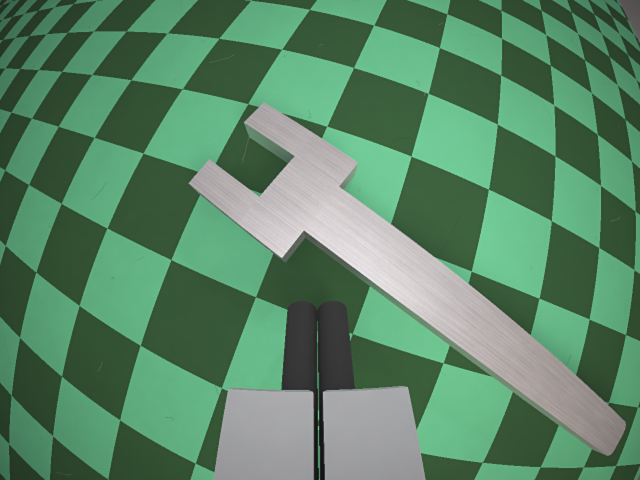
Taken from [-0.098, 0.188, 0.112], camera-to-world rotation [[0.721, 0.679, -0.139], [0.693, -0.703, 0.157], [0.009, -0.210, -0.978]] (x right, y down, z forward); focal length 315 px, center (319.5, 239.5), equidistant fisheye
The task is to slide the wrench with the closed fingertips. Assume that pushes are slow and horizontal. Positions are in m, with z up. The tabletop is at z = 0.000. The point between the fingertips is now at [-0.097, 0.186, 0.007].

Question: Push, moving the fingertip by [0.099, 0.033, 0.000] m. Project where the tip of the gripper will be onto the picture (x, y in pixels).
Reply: [545, 406]

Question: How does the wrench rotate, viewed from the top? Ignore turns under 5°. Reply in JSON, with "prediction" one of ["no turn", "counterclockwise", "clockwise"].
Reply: {"prediction": "no turn"}

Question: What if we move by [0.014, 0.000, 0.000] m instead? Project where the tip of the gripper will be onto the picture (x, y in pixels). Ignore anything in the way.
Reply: [348, 342]

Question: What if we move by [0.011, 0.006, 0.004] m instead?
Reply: [355, 324]

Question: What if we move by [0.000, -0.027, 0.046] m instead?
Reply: [222, 411]
